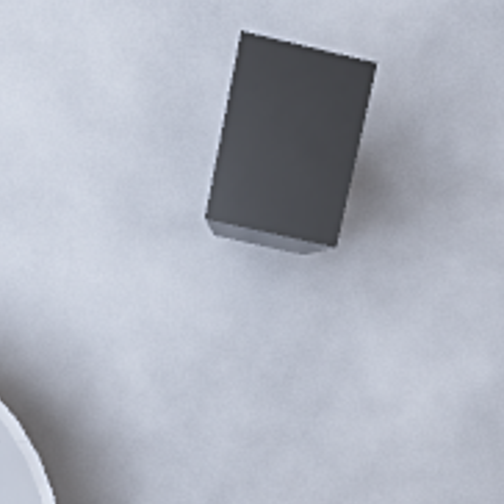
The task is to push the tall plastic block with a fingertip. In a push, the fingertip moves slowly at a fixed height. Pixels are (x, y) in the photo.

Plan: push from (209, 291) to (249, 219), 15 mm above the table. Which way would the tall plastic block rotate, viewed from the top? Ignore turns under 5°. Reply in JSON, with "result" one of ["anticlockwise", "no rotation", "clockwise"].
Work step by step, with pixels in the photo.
In the photo, it goes mostly up.
The center of mass is at (278, 167). Projected to the push's height, it's at (273, 179).
The push's line passes through the center of mass.
Pushing up, through the center of mass, slides it with almost no turn.
Answer: {"result": "no rotation"}
